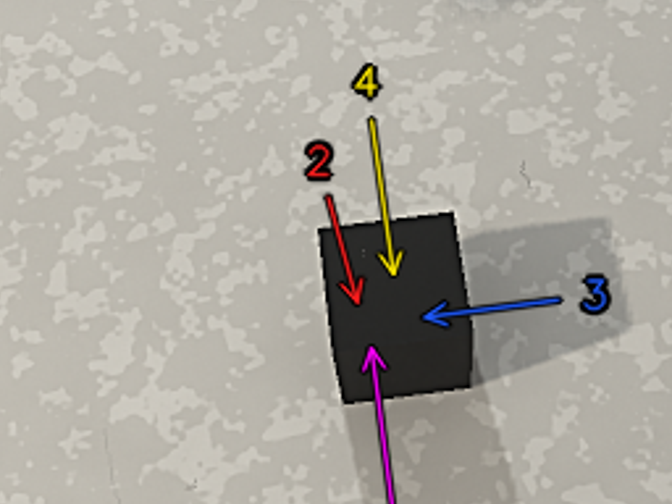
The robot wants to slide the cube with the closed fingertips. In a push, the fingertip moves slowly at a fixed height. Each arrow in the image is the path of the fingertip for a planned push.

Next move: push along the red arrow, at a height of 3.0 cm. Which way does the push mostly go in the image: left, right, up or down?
down

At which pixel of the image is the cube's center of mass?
(396, 311)

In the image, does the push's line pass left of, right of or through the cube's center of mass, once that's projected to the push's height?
Left of it

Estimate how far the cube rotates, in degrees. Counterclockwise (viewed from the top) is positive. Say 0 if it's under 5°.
31
